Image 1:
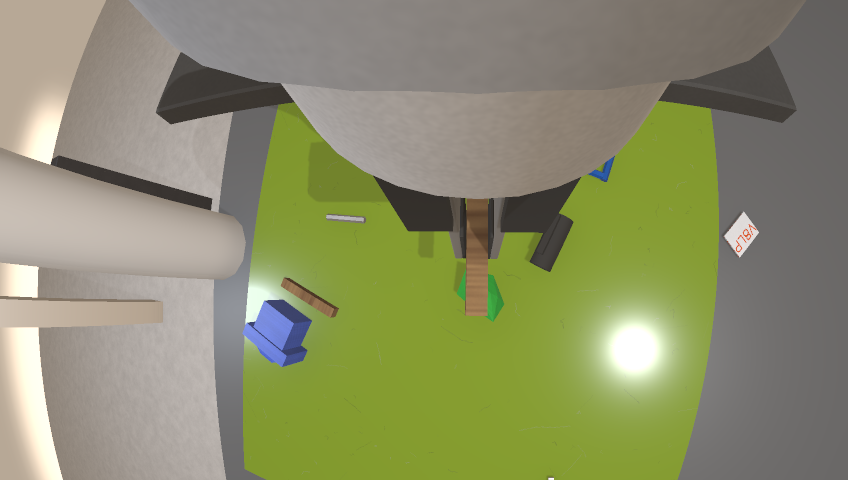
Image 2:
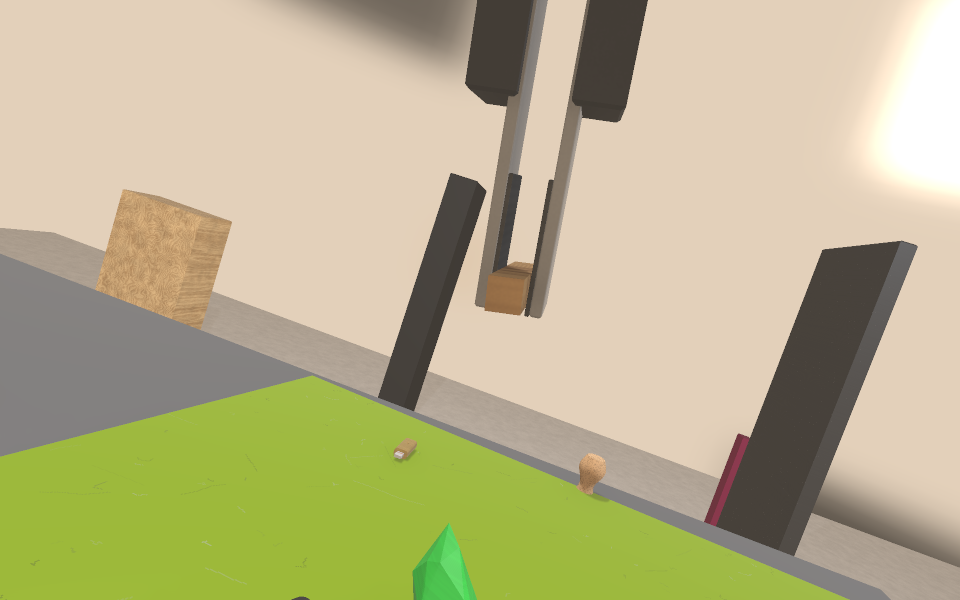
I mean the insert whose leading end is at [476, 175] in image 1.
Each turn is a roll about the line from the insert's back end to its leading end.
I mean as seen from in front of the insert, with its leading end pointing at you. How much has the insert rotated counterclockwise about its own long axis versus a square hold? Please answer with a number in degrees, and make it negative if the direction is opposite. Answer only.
3
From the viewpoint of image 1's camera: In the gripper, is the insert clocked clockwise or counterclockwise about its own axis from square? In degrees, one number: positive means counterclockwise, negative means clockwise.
-3
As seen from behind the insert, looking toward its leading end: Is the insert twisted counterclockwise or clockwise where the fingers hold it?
Clockwise
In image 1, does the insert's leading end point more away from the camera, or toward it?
Away
